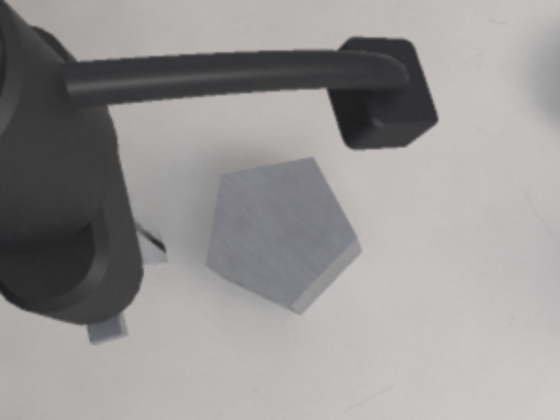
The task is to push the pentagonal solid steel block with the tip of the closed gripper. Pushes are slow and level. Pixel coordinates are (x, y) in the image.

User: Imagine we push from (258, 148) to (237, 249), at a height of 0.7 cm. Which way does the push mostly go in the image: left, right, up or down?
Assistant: down

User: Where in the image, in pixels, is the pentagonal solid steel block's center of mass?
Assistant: (283, 235)

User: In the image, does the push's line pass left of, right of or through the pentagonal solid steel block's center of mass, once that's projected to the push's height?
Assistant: Left of it

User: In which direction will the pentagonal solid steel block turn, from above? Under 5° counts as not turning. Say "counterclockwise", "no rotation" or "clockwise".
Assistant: counterclockwise
